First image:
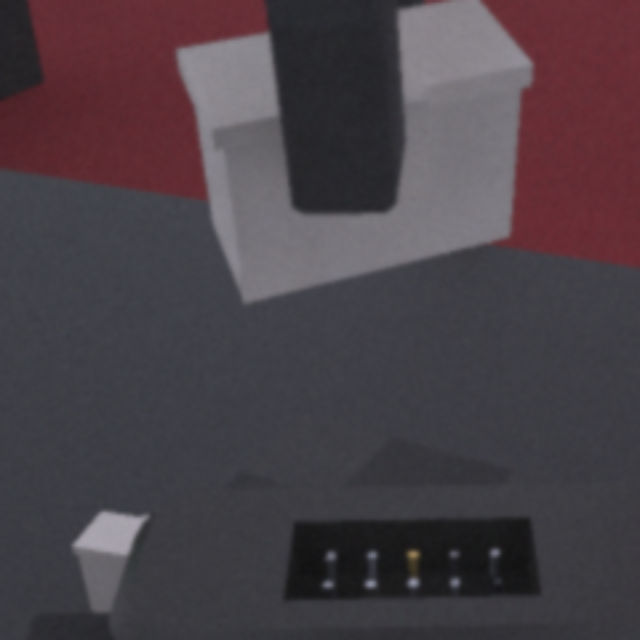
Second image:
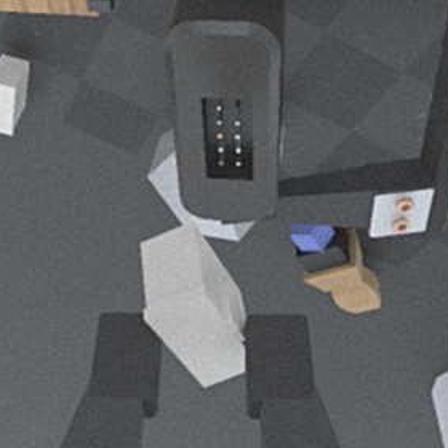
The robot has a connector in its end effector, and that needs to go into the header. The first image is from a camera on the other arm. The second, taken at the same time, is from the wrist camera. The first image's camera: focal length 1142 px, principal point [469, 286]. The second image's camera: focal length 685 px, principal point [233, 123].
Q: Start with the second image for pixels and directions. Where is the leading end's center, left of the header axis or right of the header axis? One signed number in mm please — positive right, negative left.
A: -3.1

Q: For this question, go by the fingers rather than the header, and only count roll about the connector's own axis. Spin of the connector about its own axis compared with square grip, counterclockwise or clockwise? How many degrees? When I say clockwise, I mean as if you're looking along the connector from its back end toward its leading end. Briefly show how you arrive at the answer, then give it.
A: Across its leading end, its midline runs from [167, 276] to [217, 256]
Square in the fingers, that would run from [165, 269] to [219, 263]
So it's rolled about 25° counterclockwise
So: 25° counterclockwise

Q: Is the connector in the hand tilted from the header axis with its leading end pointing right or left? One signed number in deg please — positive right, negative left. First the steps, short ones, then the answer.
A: Leading end at [192, 266]
10 mm back along its center line: [199, 307]
If it were straight, that would be at [185, 308]
The difference has a component of 13.7 px right
At about 5.31 px/mm, that's 13.7 / 5.31 = 2.6 mm
Its back end leans asin(2.6 / 10) = 15° that way, so its leading end points left
So: -15

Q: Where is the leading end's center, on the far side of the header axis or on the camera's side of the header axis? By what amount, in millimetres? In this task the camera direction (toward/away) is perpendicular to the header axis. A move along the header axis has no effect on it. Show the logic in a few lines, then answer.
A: The second image: leading end at [192, 266], header at [228, 141]
The first image: leading end at [361, 232], header at [413, 557]
Let g be the gap along the axis, d the offset away from the second image's camera, and s the offset to the right in the second image
s ≈ -3.1 mm
In the second image it looks 25.9 mm out along the axis: 0.65 g + 0.76 d + 0.01 s = 25.9
In the first image it looks -4.3 mm across the axis (right is positive): -0.99 d - 0.17 s = -4.3
Solving: g = 34.2 mm, d = 4.9 mm
So: 4.9 mm to the far side

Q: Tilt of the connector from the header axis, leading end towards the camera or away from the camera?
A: Away

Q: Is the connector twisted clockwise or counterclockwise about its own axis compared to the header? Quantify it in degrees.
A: 21° counterclockwise

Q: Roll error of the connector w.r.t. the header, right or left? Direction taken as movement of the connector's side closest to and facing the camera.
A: Left
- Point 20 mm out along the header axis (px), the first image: [411, 388]
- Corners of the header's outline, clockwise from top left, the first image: [294, 521], [531, 517], [542, 595], [282, 600]
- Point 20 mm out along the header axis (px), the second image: [218, 202]
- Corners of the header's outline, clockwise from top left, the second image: [200, 97], [252, 99], [253, 180], [206, 178]
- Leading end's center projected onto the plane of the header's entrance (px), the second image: [212, 154]
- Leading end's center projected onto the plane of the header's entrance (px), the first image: [371, 532]

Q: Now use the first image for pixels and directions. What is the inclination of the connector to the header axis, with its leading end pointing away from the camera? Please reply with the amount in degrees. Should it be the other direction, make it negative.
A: 15

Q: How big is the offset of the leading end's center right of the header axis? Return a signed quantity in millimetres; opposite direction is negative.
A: -4.2

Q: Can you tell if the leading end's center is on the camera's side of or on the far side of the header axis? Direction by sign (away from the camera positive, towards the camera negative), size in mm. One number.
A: 4.0
